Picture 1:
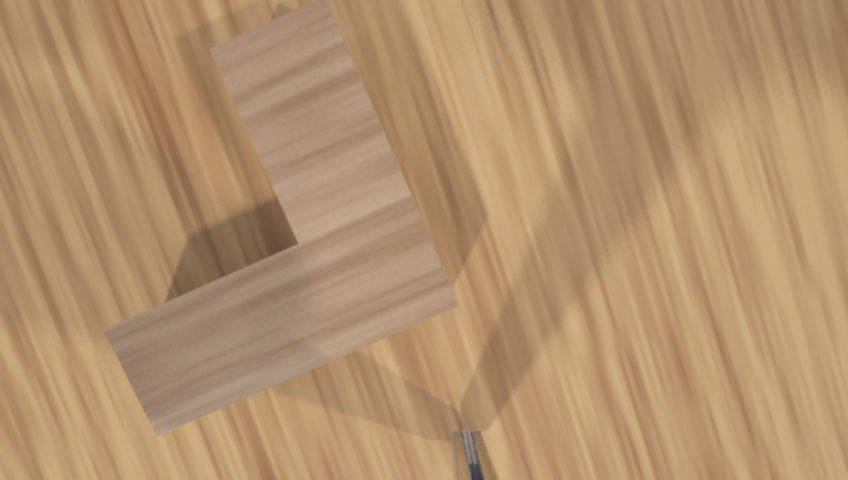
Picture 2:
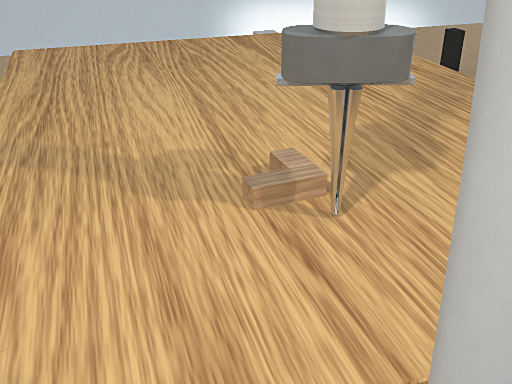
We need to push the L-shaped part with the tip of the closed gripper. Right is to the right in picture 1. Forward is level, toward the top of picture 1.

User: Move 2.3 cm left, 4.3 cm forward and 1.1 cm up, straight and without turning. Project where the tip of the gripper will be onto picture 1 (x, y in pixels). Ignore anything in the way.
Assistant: (371, 288)

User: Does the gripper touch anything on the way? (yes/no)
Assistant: yes
